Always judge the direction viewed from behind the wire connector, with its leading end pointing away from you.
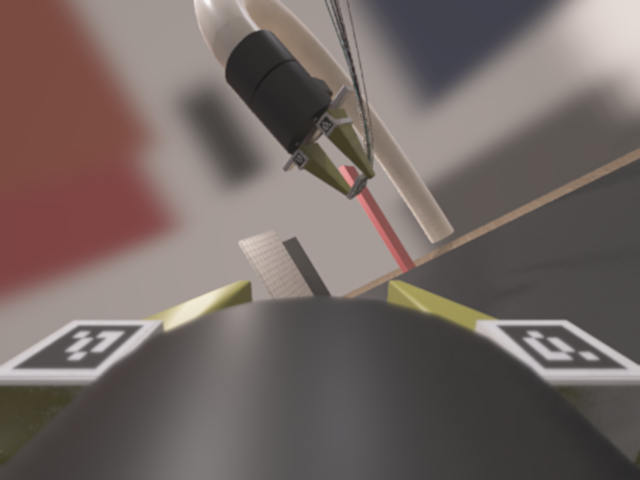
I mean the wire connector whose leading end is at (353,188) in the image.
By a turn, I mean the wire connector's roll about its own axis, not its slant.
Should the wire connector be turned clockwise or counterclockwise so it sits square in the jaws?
counterclockwise
